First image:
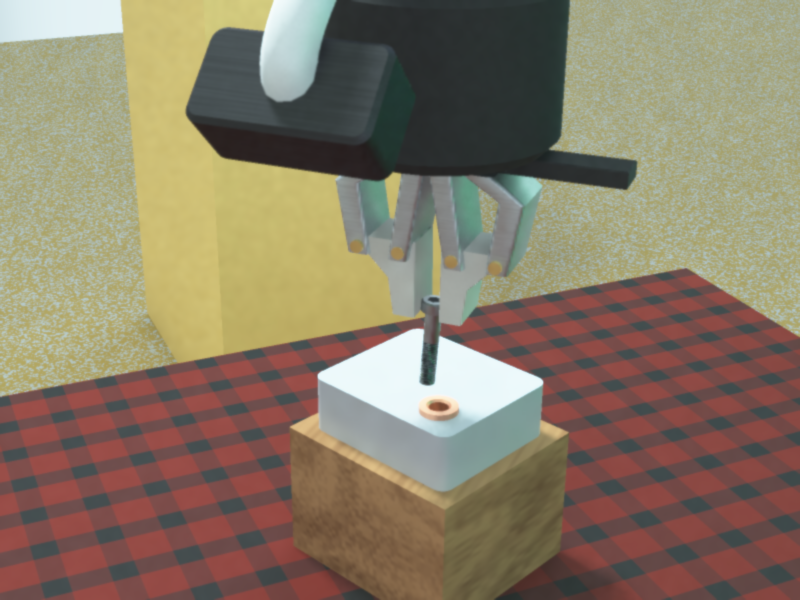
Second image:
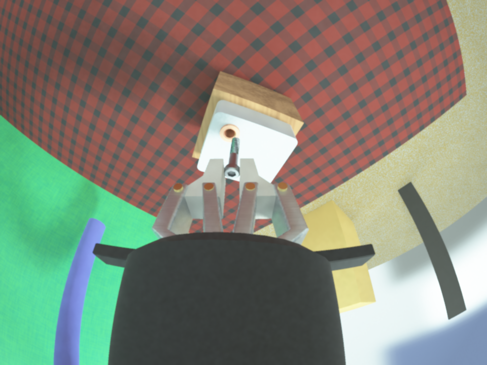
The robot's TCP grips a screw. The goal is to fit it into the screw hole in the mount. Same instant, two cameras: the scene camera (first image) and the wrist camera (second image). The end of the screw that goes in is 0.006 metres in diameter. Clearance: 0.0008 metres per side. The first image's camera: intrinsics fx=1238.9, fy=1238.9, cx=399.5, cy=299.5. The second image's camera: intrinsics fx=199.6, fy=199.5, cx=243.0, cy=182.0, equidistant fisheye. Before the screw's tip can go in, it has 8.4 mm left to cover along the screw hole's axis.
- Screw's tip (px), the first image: x=426, y=382
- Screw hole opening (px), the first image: x=438, y=405
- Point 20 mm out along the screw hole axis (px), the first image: x=440, y=355
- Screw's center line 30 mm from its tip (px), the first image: x=434, y=305
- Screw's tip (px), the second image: x=235, y=140
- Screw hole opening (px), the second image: x=229, y=134
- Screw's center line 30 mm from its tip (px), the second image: x=232, y=171
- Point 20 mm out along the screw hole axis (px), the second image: x=228, y=150
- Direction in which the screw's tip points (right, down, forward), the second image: [0.05, -0.75, 0.66]
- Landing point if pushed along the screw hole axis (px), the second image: x=236, y=133
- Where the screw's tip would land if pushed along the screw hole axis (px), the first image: x=426, y=402

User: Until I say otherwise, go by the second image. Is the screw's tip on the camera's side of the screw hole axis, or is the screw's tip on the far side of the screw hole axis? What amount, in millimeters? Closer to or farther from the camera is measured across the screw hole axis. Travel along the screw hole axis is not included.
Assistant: Camera's side, 0.6 mm

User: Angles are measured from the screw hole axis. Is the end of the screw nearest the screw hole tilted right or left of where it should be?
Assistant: right

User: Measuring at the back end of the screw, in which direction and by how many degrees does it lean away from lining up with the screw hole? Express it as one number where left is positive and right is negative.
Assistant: +3°

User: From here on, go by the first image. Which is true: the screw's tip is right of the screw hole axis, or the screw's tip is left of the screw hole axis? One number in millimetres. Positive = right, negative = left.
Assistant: -4.4

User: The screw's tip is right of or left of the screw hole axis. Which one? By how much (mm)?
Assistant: Left, 4.4 mm
